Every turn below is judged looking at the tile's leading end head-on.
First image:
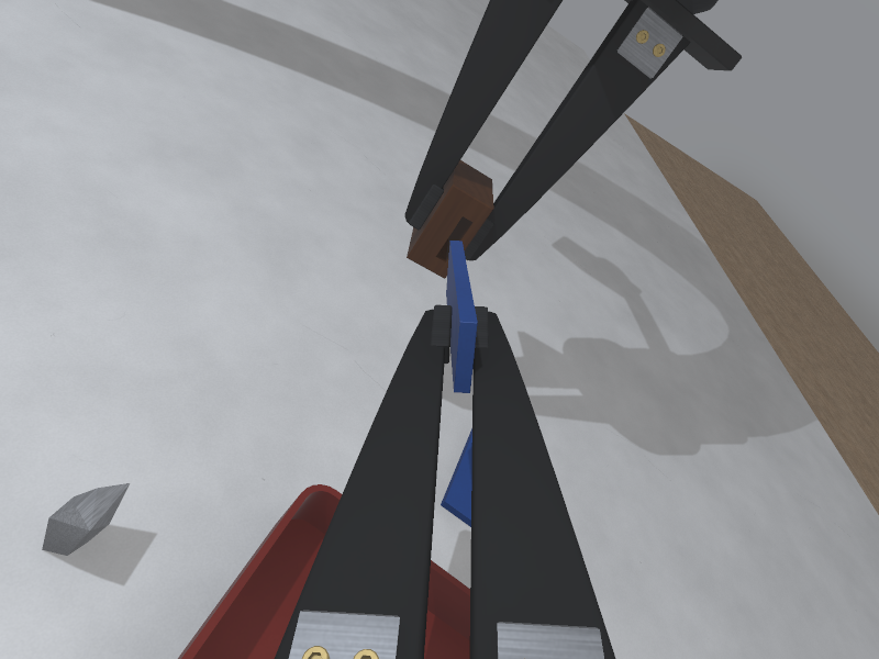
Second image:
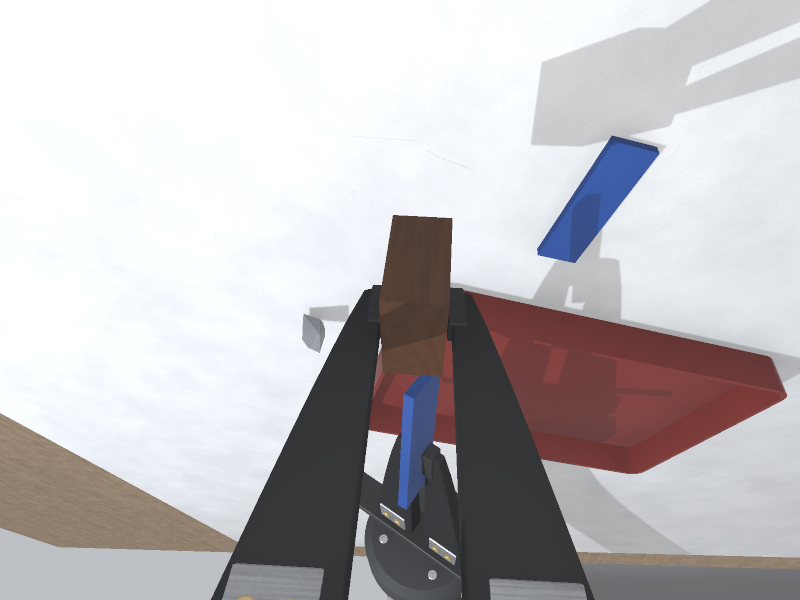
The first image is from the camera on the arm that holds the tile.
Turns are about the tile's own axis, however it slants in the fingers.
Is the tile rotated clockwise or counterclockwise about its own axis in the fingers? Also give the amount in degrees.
Counterclockwise, 2.5°
